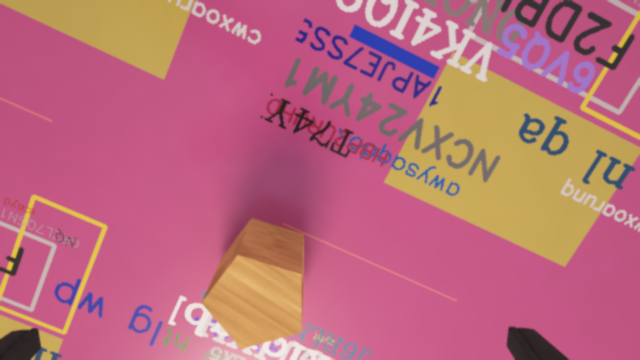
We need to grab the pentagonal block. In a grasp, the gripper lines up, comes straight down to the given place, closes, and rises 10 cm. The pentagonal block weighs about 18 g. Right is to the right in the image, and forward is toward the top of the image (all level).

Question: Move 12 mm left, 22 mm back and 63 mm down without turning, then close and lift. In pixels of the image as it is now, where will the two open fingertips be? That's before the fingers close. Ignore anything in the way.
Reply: (110, 291) and (405, 290)

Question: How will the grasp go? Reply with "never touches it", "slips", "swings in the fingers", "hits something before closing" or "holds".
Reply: holds

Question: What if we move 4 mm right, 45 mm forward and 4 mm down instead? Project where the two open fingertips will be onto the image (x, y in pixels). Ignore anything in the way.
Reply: (37, 139) and (537, 138)

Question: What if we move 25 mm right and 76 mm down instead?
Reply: (214, 222) and (497, 221)
